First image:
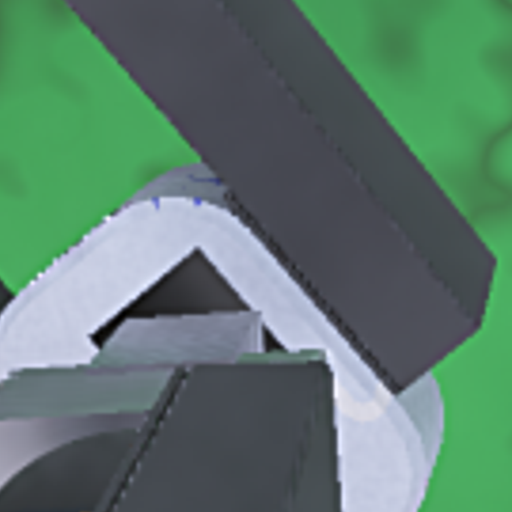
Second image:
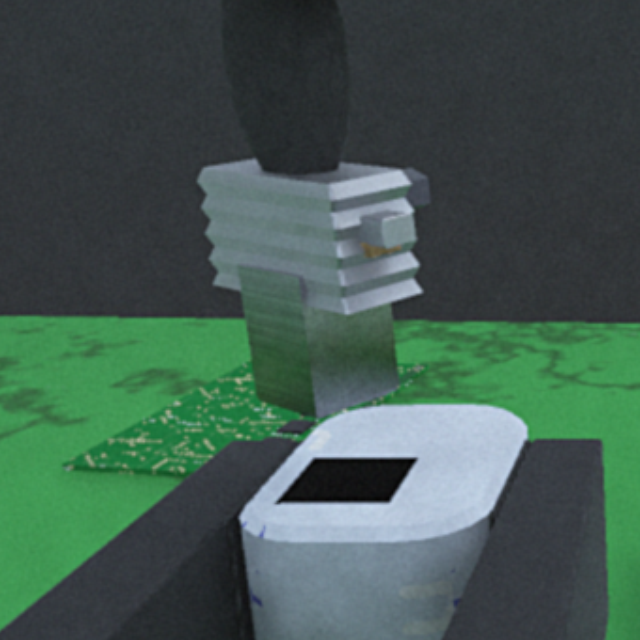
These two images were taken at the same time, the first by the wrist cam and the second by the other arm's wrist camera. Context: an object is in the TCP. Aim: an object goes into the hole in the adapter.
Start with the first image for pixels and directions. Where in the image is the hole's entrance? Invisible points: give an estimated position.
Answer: (190, 346)
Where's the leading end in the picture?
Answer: (200, 379)
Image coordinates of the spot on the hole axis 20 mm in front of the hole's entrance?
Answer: (135, 420)
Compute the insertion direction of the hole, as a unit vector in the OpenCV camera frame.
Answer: [0.01, -0.12, 0.99]
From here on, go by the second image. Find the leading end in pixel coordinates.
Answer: (329, 395)
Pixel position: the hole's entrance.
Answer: (349, 479)
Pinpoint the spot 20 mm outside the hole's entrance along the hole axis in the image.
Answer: (332, 298)
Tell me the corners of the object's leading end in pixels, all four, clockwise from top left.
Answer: (261, 401), (339, 374), (396, 390), (318, 419)
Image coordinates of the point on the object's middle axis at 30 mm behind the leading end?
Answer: (292, 111)
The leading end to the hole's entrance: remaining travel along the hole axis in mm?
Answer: 9 mm
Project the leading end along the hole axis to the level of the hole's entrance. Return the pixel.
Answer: (337, 472)
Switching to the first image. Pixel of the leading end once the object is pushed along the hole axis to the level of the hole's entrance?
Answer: (222, 348)
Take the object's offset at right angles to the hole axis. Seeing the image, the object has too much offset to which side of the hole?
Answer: The right
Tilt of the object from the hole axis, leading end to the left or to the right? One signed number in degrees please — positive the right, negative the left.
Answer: -1
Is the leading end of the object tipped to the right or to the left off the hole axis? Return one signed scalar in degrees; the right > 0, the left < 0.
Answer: -1
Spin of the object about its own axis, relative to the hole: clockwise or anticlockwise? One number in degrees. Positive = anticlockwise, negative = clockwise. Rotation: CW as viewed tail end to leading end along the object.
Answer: -36
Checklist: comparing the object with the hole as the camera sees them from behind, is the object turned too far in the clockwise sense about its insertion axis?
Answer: Yes
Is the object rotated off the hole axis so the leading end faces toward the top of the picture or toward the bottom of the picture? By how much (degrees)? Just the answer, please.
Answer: down, 1 degree
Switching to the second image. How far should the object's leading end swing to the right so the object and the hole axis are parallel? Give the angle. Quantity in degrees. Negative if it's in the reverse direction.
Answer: -1
